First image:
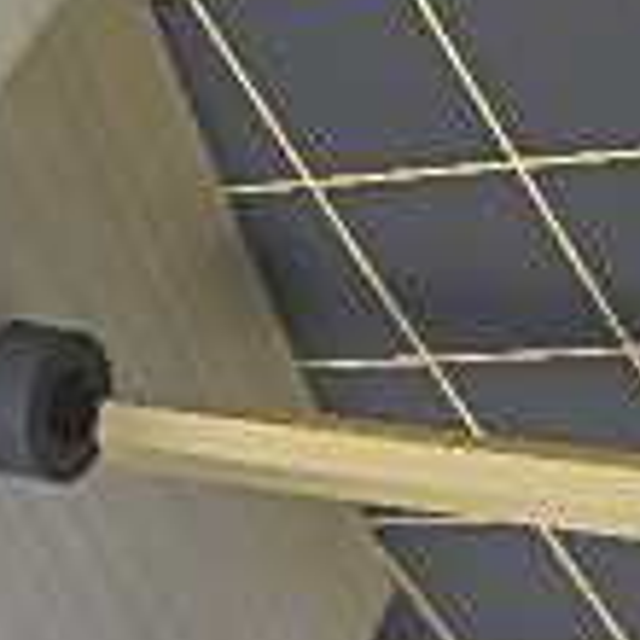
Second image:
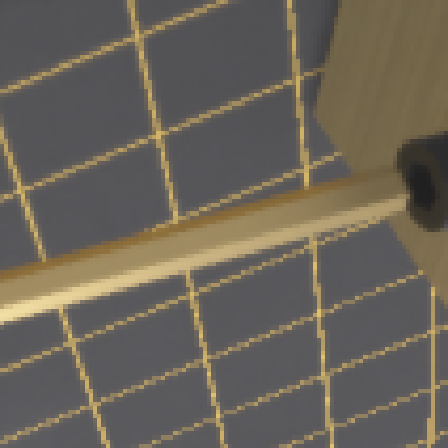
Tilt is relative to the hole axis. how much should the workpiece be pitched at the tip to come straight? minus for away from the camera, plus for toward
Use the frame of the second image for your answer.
-2.3°
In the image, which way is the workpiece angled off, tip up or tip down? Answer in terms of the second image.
Tip up
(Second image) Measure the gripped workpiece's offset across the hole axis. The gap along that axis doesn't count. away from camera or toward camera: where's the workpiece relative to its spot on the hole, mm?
toward camera, 0.9 mm
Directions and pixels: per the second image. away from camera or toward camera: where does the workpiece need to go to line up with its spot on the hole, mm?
away from camera, 0.9 mm
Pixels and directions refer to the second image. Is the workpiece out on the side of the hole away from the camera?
No
